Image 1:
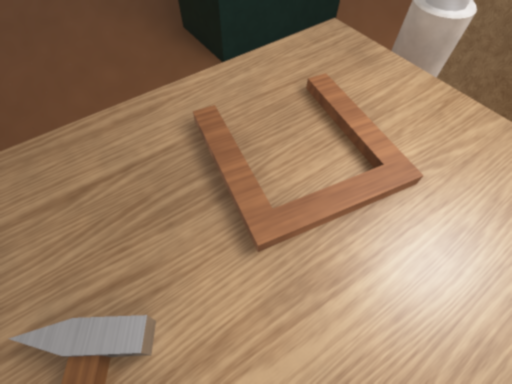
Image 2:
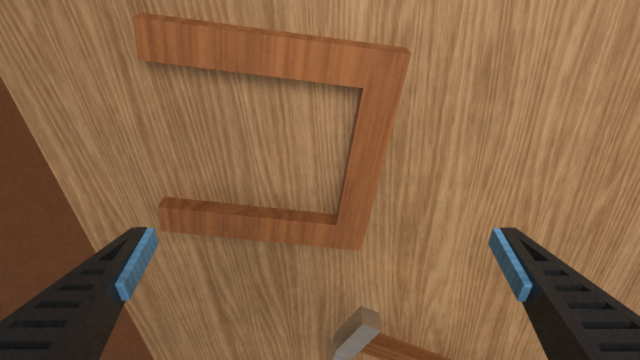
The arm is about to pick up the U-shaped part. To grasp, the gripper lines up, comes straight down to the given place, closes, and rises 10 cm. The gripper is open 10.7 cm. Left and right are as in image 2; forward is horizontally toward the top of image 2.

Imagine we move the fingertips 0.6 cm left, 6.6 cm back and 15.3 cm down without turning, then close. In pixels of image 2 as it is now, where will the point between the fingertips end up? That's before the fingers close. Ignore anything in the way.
[314, 163]

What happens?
It's held firmly, and lifts cleanly.

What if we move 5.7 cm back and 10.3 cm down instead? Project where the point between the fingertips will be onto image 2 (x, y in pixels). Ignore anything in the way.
[322, 192]

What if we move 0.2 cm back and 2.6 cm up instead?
[322, 306]

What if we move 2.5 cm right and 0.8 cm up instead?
[403, 252]

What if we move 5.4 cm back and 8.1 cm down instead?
[322, 211]
